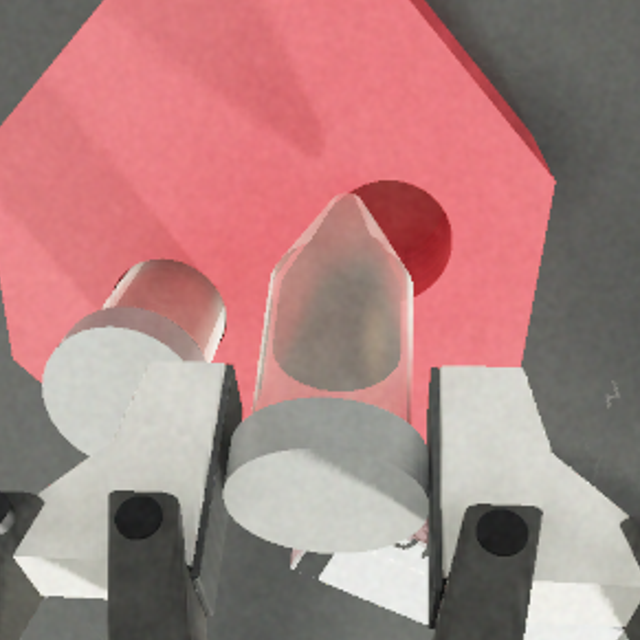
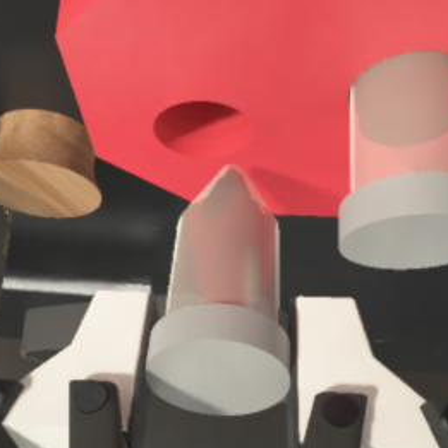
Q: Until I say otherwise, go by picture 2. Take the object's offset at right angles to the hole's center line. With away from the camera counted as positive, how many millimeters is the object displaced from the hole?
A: 6.8 mm
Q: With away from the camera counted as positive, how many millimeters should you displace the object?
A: -6.8 mm
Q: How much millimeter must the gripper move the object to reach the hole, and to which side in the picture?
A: 6.0 mm to the left
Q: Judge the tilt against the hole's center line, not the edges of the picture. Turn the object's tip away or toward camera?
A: toward
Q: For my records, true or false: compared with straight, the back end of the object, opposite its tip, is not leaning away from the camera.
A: True
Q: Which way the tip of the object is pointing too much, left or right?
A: It points too much to the right.
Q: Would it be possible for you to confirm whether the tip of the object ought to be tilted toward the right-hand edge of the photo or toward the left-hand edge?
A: It ought to be tilted toward the left-hand edge.
